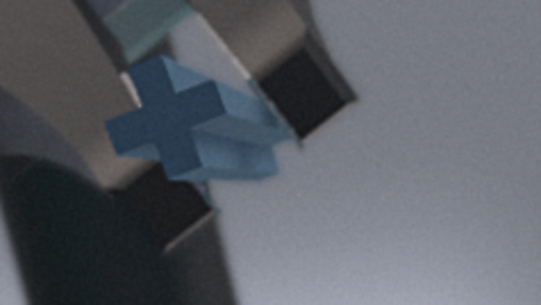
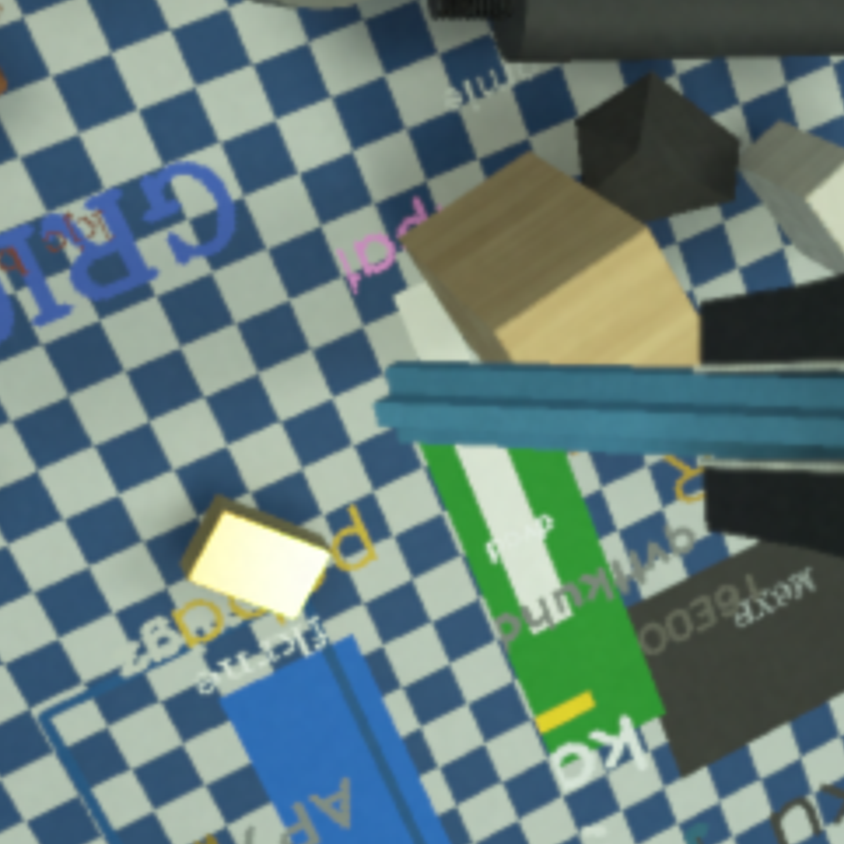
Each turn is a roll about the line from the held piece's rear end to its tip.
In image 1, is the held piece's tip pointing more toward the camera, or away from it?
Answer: Toward
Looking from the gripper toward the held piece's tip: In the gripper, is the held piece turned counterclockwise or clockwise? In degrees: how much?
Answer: 17° counterclockwise
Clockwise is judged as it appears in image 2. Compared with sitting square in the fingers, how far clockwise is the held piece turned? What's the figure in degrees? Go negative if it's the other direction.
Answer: -17
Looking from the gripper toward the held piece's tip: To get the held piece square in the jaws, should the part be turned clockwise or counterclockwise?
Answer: Clockwise
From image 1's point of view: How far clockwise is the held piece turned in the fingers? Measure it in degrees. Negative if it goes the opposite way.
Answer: 17
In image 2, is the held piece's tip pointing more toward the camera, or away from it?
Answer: Away
